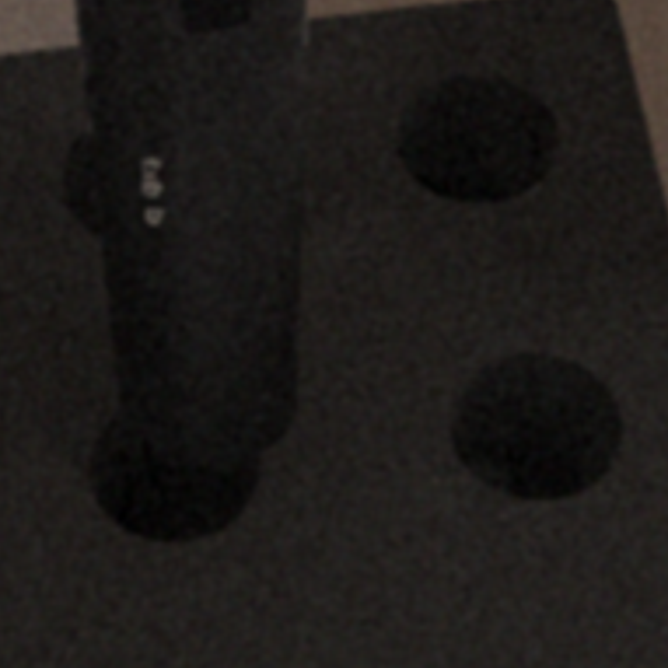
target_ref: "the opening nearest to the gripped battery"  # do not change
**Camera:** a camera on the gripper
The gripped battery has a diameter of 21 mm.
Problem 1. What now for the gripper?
Tilt the gripped battery's back end 14 deg nearer to the camera, pivoting on its leading end. Move the gripped battery 4.3 mm to the left and 0.9 mm nearer to the camera. Then guide it straight in.
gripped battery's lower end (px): (208, 410)
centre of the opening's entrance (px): (174, 467)
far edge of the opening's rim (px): (172, 394)
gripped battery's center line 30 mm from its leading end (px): (196, 127)
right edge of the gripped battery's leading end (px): (296, 405)
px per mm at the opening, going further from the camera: 6.8
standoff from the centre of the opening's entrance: 8.3 mm
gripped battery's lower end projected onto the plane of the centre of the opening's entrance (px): (208, 459)
